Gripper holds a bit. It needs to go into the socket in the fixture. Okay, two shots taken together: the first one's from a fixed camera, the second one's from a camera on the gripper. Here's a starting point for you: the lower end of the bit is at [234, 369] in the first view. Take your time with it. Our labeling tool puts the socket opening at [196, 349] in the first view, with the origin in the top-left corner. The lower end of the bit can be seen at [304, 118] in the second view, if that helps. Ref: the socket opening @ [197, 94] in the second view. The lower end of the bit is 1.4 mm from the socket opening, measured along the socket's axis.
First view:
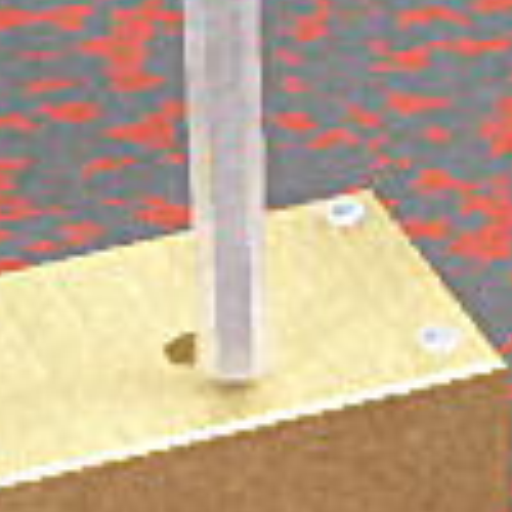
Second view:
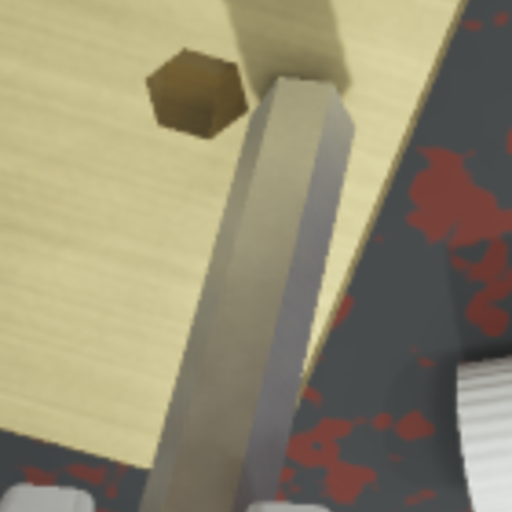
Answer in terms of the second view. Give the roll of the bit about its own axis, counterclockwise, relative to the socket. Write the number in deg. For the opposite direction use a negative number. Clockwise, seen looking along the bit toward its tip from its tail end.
15

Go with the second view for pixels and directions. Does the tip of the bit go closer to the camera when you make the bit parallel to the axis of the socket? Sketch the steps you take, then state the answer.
Tip at [304, 118]
30 mm back along its center line: [244, 356]
If it were straight, that would be at [282, 383]
The difference has a component of 21.2 px closer to the camera
At about 13.16 px/mm, that's 21.2 / 13.16 = 1.6 mm
Its tail end leans asin(1.6 / 30) = 3° that way, so its tip points farther from the camera
Answer: yes

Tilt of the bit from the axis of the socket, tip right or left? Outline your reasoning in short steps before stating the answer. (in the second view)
Tip at [304, 118]
30 mm back along its center line: [244, 356]
If it were straight, that would be at [282, 383]
The difference has a component of 40.6 px left
At about 16.53 px/mm, that's 40.6 / 16.53 = 2.5 mm
Its tail end leans asin(2.5 / 30) = 5° that way, so its tip points right
Answer: right

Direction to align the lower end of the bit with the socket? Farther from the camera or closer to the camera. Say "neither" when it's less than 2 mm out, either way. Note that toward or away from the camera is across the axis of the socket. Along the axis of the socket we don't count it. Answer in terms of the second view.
neither
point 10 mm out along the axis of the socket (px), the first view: [192, 266]
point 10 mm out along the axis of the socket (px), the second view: [186, 174]
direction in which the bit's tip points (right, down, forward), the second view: [0.14, -0.60, 0.79]
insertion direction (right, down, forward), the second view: [0.07, -0.65, 0.76]
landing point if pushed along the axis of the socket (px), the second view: [304, 107]
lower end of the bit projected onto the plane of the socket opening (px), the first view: [234, 381]

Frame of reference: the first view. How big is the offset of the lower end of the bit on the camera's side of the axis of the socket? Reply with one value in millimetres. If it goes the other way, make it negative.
6.5

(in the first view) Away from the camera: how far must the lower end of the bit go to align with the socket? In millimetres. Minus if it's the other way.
6.5
